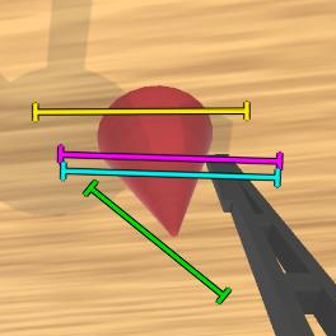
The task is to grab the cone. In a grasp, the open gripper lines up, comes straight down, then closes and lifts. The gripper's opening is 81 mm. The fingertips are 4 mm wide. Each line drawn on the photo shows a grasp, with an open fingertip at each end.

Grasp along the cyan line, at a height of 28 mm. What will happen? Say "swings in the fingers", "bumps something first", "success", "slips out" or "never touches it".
success
